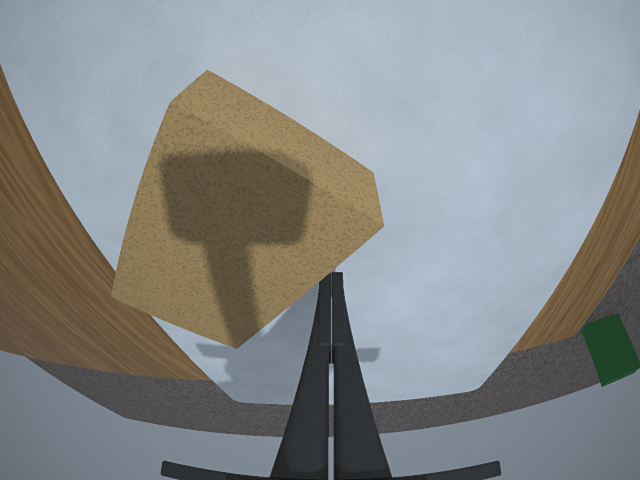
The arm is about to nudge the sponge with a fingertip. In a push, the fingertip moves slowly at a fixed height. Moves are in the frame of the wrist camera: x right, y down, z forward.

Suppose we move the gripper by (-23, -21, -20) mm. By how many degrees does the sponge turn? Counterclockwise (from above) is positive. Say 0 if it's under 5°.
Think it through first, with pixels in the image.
The push goes from (331, 284) to (277, 240).
In the image, it goes mostly left.
The center of mass is at (219, 242). Projected to the push's height, it's at (222, 234).
The push's line passes above the center of mass.
Pushing left, above the center of mass, turns it counterclockwise.
Answer: 16
